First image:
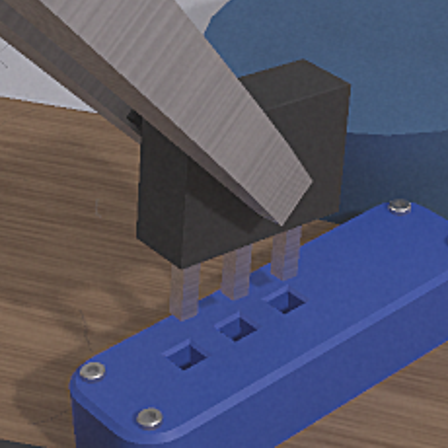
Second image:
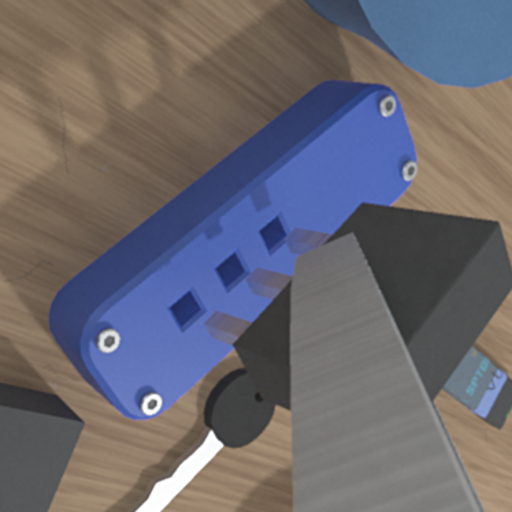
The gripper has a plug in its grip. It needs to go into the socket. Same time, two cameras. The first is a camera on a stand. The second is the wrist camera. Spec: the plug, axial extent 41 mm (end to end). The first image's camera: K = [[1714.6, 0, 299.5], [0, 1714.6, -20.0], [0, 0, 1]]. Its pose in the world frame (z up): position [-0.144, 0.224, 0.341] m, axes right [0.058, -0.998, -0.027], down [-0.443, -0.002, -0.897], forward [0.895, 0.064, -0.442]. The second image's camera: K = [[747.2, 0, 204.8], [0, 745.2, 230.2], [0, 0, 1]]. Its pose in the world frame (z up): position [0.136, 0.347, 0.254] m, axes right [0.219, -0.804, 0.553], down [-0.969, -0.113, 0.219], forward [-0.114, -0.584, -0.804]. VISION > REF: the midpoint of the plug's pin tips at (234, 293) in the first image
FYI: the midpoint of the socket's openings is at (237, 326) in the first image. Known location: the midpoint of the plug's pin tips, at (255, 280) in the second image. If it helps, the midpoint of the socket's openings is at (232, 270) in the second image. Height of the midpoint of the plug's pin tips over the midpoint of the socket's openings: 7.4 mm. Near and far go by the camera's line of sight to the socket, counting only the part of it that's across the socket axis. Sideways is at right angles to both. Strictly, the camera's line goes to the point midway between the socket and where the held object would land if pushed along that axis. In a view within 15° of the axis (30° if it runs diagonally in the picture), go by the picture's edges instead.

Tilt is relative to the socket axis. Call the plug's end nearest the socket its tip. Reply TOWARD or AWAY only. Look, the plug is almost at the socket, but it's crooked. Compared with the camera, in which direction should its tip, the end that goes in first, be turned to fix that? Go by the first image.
AWAY

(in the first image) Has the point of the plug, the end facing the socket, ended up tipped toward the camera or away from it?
Toward the camera

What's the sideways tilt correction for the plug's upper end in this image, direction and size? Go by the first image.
Left, 6°

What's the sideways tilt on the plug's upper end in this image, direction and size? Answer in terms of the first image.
Right, 6°

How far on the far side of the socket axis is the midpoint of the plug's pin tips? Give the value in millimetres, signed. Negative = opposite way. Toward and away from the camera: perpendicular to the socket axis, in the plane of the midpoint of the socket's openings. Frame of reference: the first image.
+0.1

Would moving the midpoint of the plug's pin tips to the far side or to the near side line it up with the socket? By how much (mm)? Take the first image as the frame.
Near side, 0.1 mm
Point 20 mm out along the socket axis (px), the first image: (232, 237)
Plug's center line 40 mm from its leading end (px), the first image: (249, 97)
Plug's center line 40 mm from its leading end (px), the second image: (445, 332)
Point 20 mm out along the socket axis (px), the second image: (299, 300)
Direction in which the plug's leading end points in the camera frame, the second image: [-0.65, -0.14, 0.75]
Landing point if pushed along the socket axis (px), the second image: (232, 270)
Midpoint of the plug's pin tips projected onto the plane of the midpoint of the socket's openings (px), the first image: (236, 325)

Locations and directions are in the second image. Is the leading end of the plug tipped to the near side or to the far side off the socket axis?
Near side

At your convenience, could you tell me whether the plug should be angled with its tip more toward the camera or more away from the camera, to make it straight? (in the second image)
Away
